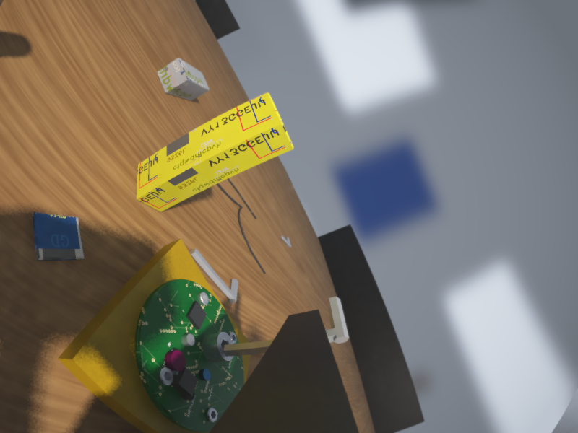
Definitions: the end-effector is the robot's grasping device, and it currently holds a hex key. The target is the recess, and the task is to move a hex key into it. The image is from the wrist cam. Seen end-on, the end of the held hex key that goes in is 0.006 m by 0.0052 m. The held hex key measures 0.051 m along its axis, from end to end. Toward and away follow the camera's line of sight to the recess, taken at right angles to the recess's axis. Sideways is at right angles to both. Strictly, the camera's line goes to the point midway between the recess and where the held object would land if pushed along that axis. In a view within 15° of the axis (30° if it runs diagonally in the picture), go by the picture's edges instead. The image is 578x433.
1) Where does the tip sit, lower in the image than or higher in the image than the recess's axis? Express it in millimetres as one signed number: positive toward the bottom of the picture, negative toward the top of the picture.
2
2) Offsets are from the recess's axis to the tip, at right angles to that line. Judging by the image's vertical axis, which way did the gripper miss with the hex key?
Down
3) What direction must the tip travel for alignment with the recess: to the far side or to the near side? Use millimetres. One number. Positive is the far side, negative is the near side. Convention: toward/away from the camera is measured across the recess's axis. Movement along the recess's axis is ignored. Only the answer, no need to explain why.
2
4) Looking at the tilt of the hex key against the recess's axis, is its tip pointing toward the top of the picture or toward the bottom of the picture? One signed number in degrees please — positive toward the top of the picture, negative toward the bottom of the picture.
6
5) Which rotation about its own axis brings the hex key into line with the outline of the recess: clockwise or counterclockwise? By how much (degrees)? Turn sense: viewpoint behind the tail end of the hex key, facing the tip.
Unclear from this view: probably between 37° clockwise and 4° clockwise. A closer look or another angle would help.
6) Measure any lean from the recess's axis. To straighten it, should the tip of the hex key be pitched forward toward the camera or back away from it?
The tip should be pitched back away from the camera.
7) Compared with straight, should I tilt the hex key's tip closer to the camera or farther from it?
Farther from the camera.
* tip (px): x=226, y=350
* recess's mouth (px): x=226, y=346
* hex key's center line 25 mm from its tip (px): x=282, y=344
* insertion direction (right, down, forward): [-0.91, 0.37, 0.17]
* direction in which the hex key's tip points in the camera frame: [-0.96, 0.25, 0.15]
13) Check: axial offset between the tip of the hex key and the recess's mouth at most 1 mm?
yes
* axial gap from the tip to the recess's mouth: 0 mm
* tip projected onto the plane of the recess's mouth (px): x=225, y=350
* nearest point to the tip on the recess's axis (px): x=227, y=346
